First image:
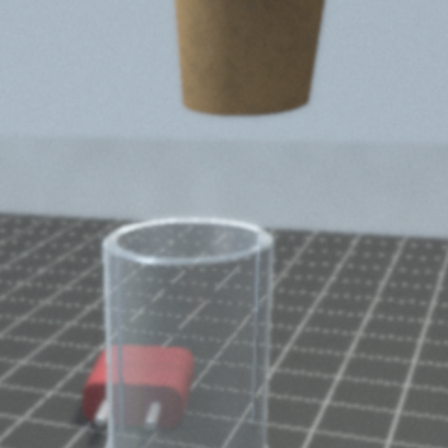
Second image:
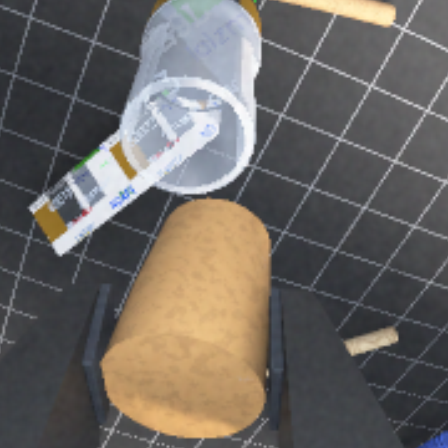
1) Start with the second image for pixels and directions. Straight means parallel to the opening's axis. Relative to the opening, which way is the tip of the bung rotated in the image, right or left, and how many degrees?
Right, 6.1 degrees
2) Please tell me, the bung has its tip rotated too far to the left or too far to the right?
Too far to the right.
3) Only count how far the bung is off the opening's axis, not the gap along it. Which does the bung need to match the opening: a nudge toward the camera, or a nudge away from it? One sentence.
It needs a nudge toward the camera.
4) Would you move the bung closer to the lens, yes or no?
Yes
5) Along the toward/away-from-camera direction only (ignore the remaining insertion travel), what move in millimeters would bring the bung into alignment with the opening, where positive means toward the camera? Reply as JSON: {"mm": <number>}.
{"mm": 9}
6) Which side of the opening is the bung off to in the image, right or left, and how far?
Right, 8 mm
